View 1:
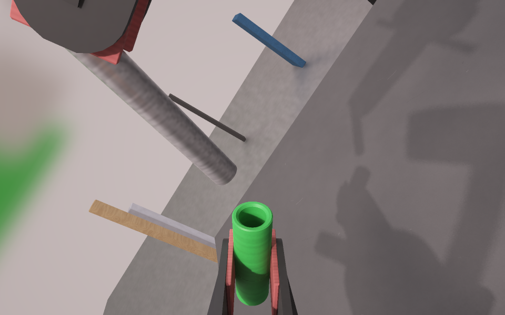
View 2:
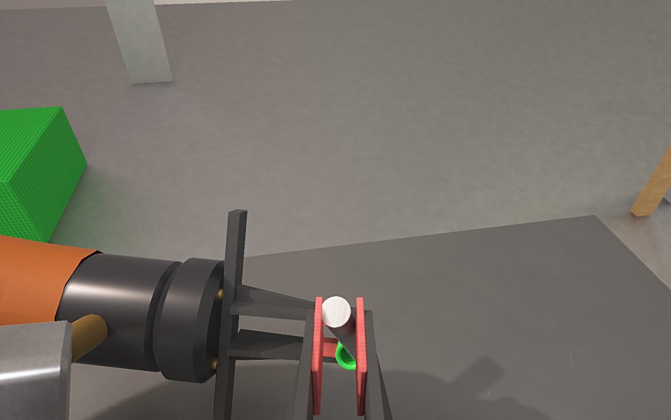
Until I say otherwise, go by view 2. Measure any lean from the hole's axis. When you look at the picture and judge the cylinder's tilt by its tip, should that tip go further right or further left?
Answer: The tip should go further left.
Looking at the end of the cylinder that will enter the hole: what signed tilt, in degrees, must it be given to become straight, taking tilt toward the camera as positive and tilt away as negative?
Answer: 32°
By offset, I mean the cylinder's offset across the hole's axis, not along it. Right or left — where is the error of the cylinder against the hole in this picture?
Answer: Right
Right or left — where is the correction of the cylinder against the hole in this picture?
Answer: Left
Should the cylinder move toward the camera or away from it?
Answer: away
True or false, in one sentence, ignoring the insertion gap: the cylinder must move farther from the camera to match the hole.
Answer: True, it must move farther from the camera.
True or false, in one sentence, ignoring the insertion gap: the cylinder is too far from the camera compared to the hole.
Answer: False, it is not too far from the camera.
